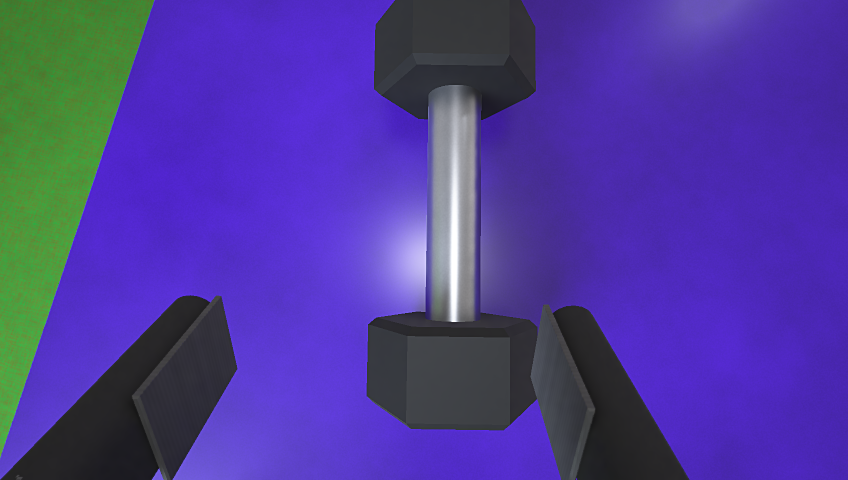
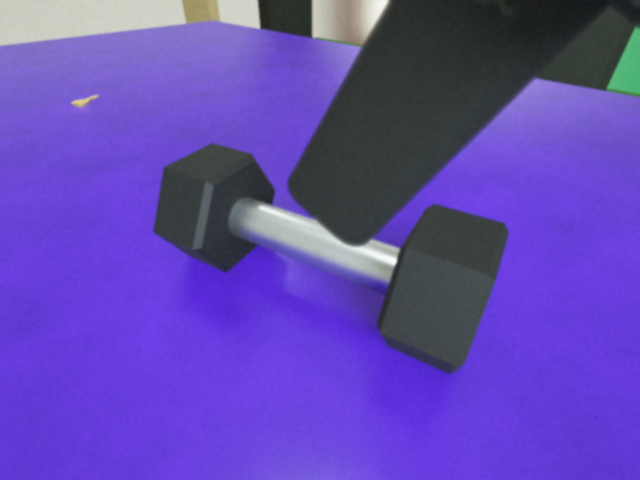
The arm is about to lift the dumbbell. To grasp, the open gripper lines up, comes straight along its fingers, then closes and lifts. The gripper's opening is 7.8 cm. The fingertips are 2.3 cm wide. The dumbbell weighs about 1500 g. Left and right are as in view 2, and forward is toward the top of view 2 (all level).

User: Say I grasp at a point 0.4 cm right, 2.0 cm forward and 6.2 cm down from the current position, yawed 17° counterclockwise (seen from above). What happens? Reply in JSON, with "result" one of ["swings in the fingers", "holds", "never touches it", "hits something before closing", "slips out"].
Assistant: {"result": "slips out"}
